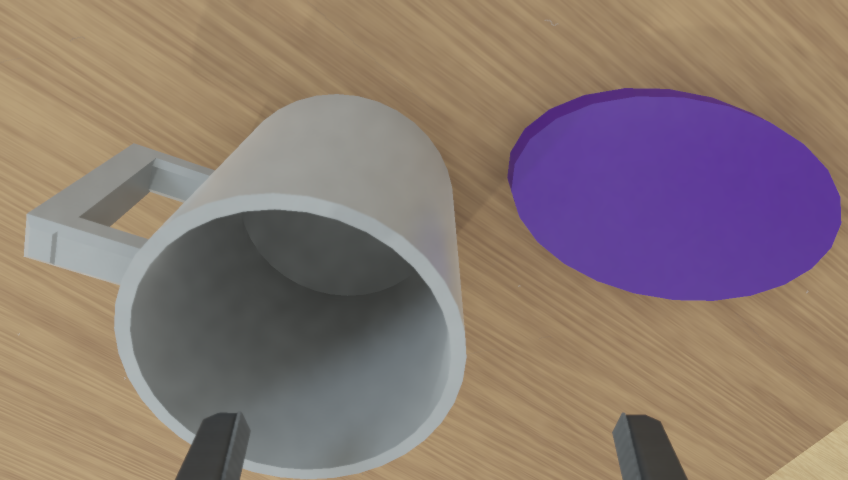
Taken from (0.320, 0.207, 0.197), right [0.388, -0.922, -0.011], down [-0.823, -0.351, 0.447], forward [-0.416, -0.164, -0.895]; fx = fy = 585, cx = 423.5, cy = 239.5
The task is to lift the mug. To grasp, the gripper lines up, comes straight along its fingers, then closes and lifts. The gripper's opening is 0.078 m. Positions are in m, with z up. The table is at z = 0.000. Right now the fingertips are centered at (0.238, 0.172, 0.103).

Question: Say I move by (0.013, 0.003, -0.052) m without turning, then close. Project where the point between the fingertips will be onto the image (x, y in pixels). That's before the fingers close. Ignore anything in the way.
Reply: (438, 250)

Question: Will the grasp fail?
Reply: No

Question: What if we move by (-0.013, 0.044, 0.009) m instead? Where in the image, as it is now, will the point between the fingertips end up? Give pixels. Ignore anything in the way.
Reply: (198, 433)
